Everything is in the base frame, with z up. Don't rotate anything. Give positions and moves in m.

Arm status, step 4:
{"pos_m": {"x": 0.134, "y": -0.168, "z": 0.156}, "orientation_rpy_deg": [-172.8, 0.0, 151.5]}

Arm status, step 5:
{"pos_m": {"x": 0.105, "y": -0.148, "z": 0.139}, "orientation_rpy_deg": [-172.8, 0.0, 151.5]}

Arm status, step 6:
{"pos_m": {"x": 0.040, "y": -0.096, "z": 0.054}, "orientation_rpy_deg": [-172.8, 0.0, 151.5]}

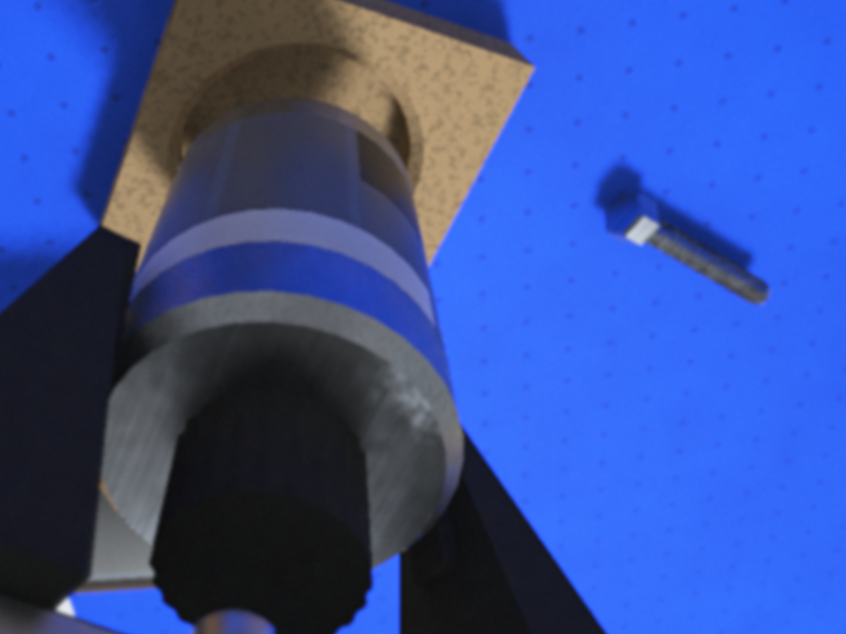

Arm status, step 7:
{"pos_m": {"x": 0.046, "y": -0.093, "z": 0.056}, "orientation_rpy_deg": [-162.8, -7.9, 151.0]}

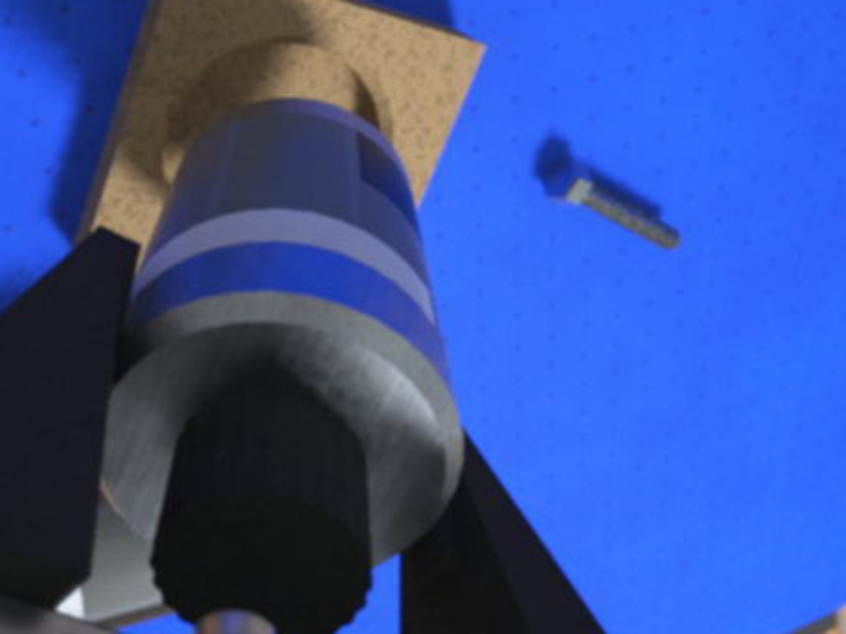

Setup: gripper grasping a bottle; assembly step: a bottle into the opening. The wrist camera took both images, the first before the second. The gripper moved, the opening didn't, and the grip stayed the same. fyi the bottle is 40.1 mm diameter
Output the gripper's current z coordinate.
0.056 m
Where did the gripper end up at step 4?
{"x": 0.134, "y": -0.168, "z": 0.156}
